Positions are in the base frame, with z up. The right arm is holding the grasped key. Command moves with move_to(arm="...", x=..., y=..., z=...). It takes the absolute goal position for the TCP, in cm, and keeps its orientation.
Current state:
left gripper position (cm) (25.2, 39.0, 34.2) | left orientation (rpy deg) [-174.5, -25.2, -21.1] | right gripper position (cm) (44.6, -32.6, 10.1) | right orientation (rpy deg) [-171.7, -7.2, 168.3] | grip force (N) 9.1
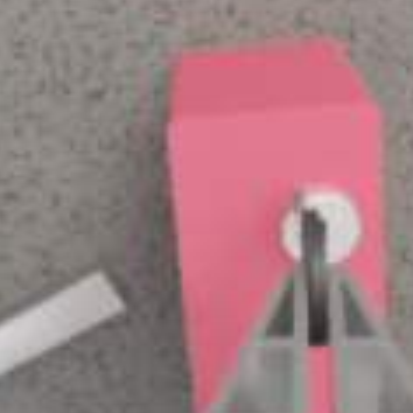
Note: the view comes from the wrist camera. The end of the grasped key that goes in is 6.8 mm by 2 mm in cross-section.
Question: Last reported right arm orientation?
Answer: [-171.7, -7.2, 168.3]

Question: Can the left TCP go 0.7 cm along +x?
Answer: move_to(arm="left", x=25.9, y=39.0, z=34.2)

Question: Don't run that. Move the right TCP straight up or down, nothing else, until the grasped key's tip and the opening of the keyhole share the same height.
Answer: move_to(arm="right", x=44.6, y=-32.6, z=10.1)
